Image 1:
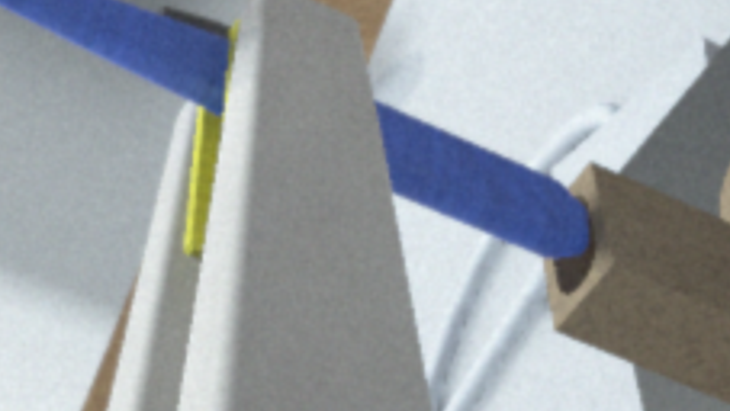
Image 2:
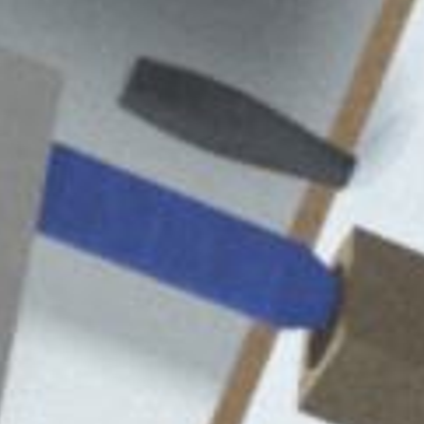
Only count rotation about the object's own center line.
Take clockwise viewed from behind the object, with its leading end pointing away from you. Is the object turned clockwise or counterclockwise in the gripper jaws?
Clockwise
